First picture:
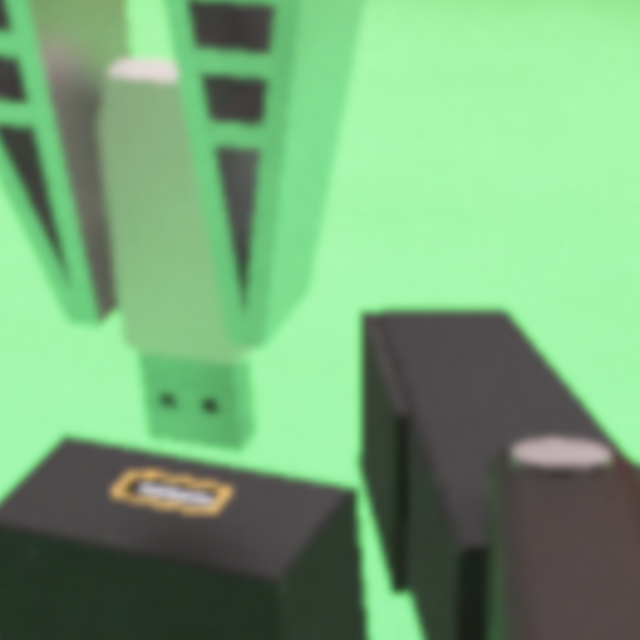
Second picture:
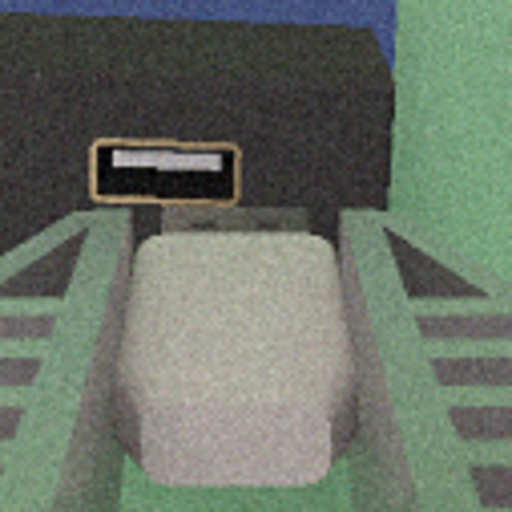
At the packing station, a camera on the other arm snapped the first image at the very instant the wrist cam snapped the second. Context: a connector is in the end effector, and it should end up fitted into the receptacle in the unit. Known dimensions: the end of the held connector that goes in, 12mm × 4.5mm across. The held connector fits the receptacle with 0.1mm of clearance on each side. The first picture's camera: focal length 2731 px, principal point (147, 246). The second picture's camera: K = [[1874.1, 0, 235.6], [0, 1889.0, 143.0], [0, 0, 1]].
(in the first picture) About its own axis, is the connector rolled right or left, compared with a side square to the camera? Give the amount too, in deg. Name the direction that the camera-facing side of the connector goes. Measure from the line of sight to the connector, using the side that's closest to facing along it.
28.0° left
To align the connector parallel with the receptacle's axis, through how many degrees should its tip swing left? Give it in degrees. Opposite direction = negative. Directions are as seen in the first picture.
0.1
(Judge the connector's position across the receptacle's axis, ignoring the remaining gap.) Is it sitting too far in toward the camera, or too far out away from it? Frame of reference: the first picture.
Too far in toward the camera
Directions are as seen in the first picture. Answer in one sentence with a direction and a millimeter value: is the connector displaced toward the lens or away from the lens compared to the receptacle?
It is displaced 5 mm toward the lens.
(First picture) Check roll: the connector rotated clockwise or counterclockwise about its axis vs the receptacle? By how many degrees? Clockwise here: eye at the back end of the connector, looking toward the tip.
2.3° counterclockwise
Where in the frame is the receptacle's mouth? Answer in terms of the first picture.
(171, 492)
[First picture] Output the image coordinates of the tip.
(202, 436)
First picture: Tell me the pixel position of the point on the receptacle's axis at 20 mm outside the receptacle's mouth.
(154, 342)
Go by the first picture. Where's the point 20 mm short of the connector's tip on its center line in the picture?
(184, 281)
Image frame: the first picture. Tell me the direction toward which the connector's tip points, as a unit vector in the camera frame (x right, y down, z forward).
[0.11, 0.89, 0.44]
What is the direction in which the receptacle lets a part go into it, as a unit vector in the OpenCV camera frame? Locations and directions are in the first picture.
[0.10, 0.89, 0.44]
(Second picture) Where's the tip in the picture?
(235, 232)
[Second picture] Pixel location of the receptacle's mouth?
(165, 172)
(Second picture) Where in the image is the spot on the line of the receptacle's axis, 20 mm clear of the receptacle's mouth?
(156, 235)
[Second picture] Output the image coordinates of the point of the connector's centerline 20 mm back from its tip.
(235, 309)
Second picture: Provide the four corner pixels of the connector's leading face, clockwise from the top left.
(163, 206), (307, 206), (306, 258), (164, 258)
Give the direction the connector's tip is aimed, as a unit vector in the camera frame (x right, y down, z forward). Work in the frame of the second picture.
[0.00, -0.23, 0.97]
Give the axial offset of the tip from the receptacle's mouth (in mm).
10
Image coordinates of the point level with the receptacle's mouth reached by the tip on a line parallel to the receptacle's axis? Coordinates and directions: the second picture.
(235, 201)
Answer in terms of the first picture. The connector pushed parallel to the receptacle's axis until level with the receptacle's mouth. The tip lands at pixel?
(210, 511)
